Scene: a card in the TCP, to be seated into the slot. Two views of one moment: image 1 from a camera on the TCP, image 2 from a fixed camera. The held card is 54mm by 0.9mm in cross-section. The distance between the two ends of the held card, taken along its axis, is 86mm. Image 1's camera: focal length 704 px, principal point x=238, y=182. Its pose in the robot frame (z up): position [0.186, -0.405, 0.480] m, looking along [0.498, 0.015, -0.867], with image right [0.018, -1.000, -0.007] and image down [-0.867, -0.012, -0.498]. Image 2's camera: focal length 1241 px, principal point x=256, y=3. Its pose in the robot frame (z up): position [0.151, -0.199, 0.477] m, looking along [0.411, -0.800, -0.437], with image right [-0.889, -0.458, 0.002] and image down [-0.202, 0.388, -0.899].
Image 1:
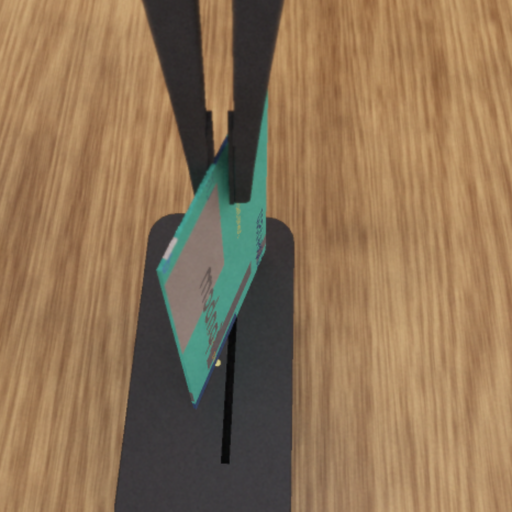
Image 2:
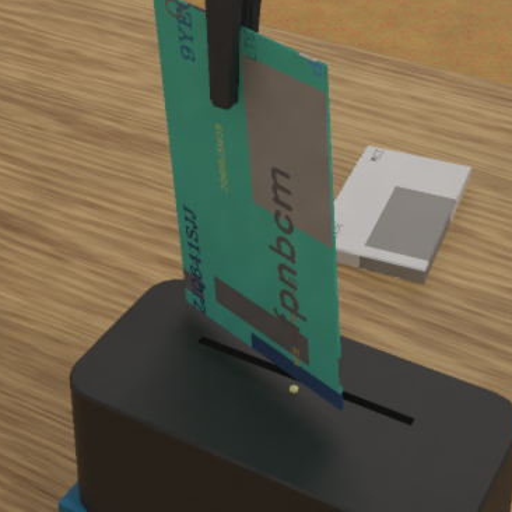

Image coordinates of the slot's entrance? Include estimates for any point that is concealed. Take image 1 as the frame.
x=230, y=363
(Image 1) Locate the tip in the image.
x=231, y=323
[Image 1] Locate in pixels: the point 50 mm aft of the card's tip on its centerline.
x=225, y=243
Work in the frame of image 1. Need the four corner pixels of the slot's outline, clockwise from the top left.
x=231, y=275, x=239, y=276, x=229, y=464, x=220, y=463
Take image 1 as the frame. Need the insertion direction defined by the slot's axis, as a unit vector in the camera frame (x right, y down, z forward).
[0.01, 0.50, 0.87]
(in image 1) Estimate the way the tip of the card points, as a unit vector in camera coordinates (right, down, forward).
[0.02, 0.55, 0.83]
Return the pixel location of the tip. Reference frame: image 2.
x=260, y=351
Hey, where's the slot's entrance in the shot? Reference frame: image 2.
x=301, y=378
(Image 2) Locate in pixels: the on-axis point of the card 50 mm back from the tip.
x=245, y=171
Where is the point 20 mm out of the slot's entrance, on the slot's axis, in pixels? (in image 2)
x=303, y=310
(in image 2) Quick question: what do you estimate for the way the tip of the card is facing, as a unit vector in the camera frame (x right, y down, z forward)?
[0.06, 0.90, 0.42]
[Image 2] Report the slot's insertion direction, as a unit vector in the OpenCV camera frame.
[0.00, 0.90, 0.44]
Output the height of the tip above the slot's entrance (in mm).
3.4 mm
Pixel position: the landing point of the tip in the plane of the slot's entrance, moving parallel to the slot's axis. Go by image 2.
x=259, y=363
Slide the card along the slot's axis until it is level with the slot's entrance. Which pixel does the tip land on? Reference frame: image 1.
x=232, y=327
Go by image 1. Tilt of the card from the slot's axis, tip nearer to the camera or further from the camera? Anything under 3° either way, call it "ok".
nearer
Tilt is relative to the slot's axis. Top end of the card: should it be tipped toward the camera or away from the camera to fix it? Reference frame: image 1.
toward
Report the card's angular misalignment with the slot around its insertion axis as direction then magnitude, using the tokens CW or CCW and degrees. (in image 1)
CW 19
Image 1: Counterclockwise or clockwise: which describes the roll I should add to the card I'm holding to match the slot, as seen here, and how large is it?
Counterclockwise, 19°.
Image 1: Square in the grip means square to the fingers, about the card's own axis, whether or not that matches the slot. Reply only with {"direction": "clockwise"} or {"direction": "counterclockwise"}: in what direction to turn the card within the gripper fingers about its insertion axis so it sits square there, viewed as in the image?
{"direction": "counterclockwise"}
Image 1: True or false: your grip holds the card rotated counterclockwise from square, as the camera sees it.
False
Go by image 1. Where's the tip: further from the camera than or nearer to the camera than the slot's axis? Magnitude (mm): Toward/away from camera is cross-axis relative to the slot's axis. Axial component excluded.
further, 11.0 mm
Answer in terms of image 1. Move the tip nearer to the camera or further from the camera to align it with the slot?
nearer
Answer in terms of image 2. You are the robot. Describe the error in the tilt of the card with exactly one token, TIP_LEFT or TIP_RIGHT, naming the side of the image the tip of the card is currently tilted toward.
TIP_RIGHT
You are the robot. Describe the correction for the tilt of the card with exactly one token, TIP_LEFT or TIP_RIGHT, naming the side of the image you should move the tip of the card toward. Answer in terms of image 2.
TIP_LEFT
